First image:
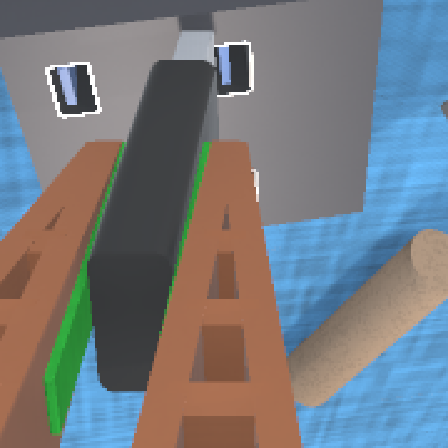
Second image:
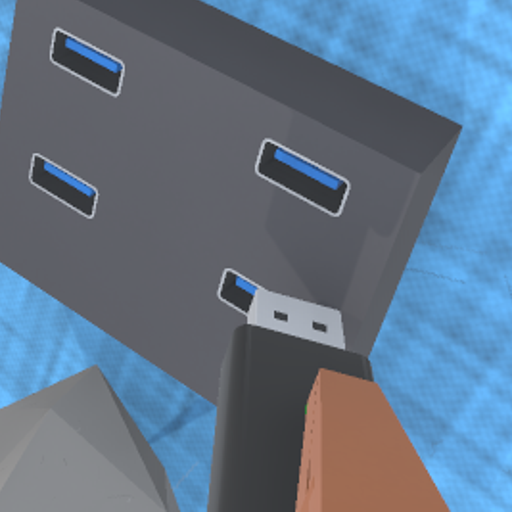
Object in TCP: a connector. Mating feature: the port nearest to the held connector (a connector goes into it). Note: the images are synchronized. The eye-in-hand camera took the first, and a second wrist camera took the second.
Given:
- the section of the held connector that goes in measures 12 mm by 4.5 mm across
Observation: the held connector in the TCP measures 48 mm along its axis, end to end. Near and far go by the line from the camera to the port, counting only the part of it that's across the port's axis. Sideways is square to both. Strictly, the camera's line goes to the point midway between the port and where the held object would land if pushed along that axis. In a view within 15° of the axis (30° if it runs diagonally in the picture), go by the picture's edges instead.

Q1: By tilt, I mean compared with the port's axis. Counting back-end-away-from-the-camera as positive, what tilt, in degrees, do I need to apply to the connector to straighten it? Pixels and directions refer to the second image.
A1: 20 degrees

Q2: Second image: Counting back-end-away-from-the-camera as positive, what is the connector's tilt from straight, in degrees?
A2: -20 degrees

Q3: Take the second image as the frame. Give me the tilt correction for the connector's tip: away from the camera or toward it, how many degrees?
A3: Toward the camera, 20°

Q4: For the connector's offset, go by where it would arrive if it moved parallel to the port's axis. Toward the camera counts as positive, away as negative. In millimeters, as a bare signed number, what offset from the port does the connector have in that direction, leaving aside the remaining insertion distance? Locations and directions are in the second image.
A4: 6

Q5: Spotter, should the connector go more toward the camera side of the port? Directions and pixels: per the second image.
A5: No

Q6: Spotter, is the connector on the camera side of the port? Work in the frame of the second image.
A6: Yes

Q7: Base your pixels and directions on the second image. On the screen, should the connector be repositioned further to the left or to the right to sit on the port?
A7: It should be repositioned further to the left.

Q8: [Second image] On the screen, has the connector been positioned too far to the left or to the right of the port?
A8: It has been positioned too far to the right.

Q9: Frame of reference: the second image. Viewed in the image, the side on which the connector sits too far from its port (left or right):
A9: Right

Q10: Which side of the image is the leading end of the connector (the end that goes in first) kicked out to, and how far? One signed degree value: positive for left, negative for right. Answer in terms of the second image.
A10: 21°

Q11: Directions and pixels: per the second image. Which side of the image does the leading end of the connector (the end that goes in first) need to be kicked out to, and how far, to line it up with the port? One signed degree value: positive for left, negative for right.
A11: -21°

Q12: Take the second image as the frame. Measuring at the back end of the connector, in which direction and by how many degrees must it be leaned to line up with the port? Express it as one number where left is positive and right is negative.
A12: +21°
